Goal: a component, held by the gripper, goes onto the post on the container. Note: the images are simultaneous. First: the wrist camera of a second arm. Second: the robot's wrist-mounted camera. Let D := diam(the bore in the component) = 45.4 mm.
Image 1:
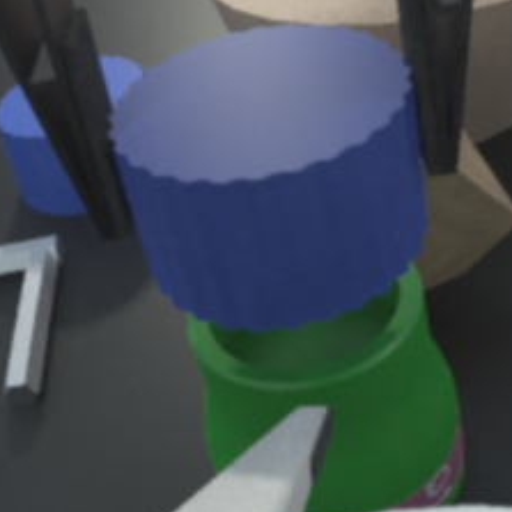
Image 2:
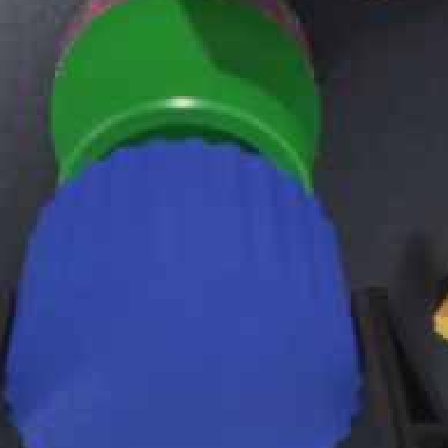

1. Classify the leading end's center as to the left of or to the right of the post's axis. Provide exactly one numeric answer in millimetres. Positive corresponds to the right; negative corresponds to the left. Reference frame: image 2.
0.0

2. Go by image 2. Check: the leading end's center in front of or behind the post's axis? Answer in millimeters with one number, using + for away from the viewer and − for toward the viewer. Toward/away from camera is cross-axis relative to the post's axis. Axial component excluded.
-0.1
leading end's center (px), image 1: (287, 234)
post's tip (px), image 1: (302, 300)
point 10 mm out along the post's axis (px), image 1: (293, 258)
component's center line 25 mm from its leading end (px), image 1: (261, 113)
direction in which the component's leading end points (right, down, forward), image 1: [0.07, 0.81, 0.58]
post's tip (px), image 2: (185, 217)
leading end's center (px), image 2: (184, 272)
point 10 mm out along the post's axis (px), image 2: (185, 252)
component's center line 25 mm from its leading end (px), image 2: (184, 381)
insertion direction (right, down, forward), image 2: [-0.03, -0.68, 0.73]
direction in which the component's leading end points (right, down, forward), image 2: [-0.04, -0.69, 0.73]
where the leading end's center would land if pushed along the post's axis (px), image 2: (185, 216)
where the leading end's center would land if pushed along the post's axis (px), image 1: (302, 299)
